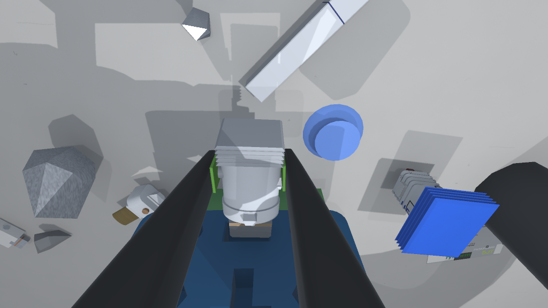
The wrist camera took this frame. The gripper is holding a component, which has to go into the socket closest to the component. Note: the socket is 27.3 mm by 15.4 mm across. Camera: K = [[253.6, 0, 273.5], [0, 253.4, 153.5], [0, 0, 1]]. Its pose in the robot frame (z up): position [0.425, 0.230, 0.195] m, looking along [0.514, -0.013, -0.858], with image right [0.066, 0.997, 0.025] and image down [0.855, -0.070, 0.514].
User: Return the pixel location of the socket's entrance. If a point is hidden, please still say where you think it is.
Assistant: (247, 230)
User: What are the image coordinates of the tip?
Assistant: (251, 229)
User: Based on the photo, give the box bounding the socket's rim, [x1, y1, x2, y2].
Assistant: [223, 221, 268, 240]
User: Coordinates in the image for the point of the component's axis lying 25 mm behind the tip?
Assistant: (251, 202)
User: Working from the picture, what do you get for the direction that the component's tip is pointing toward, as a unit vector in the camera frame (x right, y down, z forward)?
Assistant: [-0.06, 0.80, 0.60]
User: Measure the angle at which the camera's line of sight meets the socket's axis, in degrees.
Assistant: 42.5
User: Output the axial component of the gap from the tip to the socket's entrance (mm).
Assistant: 2
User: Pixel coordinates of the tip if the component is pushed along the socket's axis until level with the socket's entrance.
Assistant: (251, 232)
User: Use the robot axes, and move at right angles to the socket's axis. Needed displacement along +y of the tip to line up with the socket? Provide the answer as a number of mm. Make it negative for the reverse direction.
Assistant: -3
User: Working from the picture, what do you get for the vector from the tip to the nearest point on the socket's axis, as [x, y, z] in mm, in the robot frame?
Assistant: [-0.2, -2.6, -1.5]
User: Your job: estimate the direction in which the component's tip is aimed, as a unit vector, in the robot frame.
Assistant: [0.99, -0.12, -0.11]
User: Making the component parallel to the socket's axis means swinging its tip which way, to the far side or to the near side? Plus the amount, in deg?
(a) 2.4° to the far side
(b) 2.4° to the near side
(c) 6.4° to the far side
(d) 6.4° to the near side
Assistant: d
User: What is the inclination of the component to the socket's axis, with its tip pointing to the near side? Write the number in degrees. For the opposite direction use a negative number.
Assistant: -6.4
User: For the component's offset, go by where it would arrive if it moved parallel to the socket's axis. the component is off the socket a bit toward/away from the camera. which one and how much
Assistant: toward, 2 mm
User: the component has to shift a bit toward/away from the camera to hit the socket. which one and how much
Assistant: away, 2 mm
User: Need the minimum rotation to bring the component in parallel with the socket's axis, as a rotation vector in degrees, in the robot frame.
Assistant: [-1, -6, 2]
